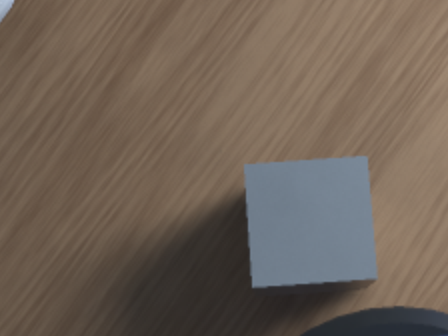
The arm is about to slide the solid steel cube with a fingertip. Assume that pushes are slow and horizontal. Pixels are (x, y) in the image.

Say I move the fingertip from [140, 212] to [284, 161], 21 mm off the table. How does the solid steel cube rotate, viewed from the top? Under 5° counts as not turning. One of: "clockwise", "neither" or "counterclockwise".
clockwise
